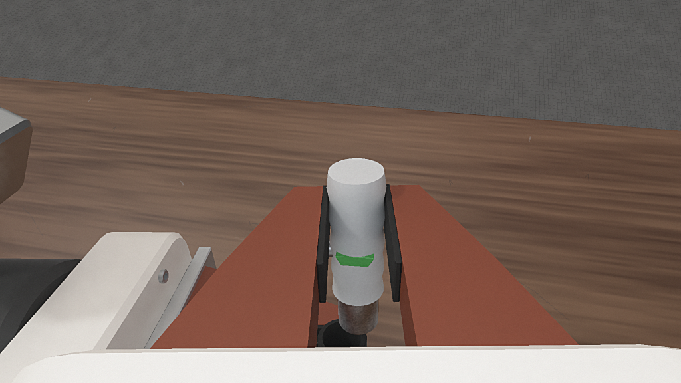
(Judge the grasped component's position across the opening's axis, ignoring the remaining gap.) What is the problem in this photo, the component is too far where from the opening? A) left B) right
B
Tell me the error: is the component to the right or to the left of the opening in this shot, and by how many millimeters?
To the right, 5.3 millimeters
